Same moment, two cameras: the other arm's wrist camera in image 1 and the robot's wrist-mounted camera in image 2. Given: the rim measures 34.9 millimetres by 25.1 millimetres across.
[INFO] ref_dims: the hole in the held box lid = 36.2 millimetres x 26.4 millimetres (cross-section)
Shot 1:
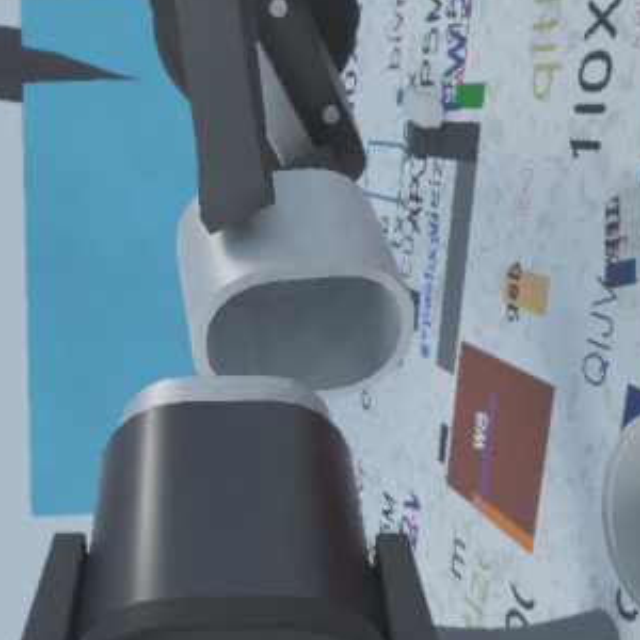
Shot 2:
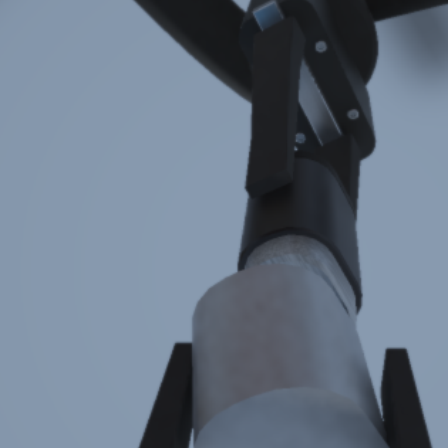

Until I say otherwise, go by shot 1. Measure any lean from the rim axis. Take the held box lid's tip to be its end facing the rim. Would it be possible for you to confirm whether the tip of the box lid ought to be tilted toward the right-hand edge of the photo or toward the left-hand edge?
It ought to be tilted toward the left-hand edge.

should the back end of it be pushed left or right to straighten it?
right

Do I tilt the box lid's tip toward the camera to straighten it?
Yes.

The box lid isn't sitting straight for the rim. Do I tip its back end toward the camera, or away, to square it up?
Away

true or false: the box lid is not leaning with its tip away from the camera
false

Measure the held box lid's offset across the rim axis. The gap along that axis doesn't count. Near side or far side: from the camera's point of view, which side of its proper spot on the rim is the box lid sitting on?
Near side

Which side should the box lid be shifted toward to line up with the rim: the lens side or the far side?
the far side

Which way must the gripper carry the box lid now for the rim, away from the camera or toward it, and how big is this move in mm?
Away from the camera, 1 mm.

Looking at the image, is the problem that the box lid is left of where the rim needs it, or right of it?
It's right of it.

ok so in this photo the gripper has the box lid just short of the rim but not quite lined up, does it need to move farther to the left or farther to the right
farther to the left

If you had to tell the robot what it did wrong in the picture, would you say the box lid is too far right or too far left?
I'd say it's too far right.
